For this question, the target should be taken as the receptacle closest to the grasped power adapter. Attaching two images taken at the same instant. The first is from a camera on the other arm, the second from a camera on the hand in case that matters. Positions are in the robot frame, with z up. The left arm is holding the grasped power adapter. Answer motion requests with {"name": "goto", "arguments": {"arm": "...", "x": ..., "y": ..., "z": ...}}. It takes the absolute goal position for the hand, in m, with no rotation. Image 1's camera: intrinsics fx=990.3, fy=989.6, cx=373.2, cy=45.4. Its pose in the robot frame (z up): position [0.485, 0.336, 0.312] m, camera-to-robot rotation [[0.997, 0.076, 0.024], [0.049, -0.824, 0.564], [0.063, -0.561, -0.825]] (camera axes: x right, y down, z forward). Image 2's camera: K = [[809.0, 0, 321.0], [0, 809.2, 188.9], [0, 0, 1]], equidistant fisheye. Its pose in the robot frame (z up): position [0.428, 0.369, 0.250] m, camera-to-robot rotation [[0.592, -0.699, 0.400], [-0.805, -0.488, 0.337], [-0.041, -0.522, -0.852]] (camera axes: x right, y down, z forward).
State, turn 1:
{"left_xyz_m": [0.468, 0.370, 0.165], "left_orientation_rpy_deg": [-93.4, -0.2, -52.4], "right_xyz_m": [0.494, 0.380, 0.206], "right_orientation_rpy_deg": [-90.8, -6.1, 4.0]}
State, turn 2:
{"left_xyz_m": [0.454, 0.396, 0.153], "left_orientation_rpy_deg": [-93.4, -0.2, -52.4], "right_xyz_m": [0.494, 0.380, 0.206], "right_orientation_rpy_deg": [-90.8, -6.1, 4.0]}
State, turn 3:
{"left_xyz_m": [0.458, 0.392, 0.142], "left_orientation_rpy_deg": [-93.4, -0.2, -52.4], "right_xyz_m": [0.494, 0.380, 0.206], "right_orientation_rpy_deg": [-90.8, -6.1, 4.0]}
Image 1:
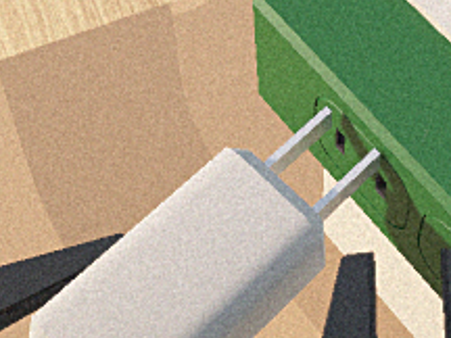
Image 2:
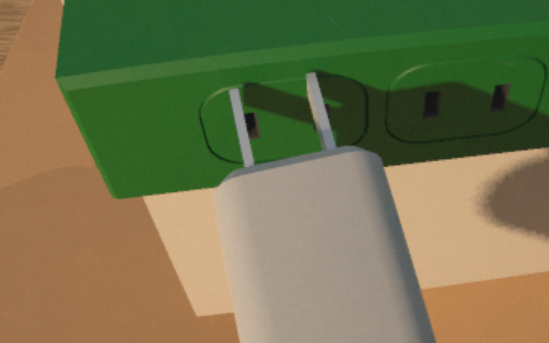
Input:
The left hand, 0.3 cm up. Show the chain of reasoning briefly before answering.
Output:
Now at [0.458, 0.392, 0.142]
Move by [0.000, 0.000, 0.003]
x: 0.458 + 0.000 = 0.458
y: 0.392 + 0.000 = 0.392
z: 0.142 + 0.003 = 0.145
Answer: {"name": "goto", "arguments": {"arm": "left", "x": 0.458, "y": 0.392, "z": 0.145}}
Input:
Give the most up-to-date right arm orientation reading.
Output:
[-90.8, -6.1, 4.0]
